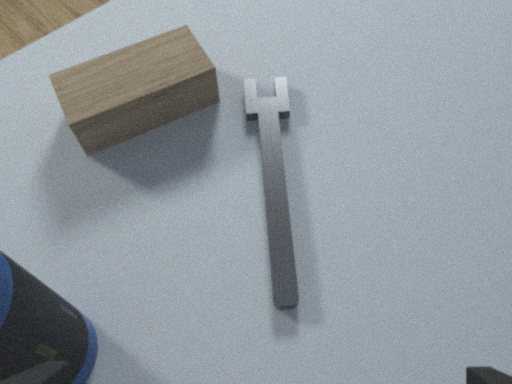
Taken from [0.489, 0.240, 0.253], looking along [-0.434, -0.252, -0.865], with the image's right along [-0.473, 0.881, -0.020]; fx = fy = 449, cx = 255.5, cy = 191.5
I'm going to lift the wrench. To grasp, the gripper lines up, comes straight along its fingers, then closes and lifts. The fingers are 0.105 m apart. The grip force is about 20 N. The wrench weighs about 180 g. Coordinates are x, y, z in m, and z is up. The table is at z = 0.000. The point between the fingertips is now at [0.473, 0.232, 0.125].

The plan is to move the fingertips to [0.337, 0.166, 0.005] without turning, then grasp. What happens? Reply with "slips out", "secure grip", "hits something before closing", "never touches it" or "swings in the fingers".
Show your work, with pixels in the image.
Open fingertips: [194, 158] and [351, 159]
Their height above the table: 0.005 m
Way in: clear.
The fingers overlap it by 0.006 m from their tips.
Width at the pads: 0.014 m
Once gripped, the pads press on it head-on.
Weight: about 180 g
Center of mass: [273, 168]
The pads can hold that.
Answer: secure grip

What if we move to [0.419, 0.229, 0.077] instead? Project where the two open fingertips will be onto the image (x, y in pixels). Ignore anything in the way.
[193, 263] and [447, 265]

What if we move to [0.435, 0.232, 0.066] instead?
[183, 307] and [436, 310]

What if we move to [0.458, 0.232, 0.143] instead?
[83, 305] and [510, 309]

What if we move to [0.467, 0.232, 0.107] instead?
[105, 363] and [448, 367]
